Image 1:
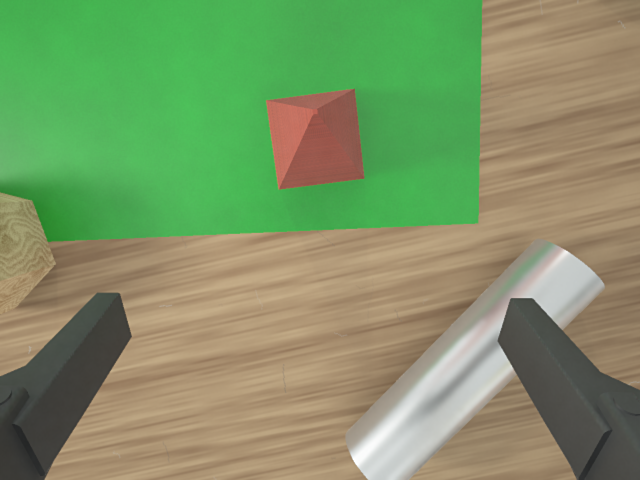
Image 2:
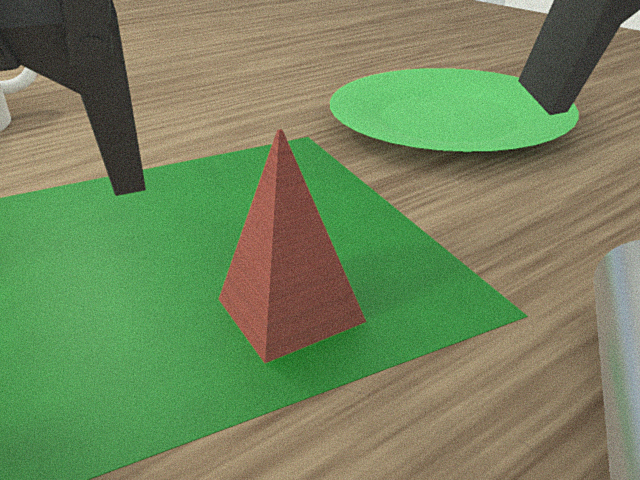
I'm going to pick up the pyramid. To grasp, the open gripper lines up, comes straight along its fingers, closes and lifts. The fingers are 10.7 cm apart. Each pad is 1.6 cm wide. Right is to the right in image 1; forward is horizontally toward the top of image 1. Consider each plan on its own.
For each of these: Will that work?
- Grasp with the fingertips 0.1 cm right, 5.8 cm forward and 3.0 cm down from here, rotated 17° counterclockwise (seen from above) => Yes
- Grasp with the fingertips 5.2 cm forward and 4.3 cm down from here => Yes
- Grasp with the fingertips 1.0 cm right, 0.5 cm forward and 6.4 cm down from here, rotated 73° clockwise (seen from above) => No
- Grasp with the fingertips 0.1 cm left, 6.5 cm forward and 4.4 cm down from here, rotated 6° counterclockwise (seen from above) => Yes
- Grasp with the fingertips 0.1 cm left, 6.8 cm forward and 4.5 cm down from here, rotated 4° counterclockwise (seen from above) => Yes
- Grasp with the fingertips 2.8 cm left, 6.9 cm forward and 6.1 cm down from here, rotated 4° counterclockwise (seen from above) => Yes
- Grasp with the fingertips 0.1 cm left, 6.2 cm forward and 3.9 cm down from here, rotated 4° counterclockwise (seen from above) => Yes
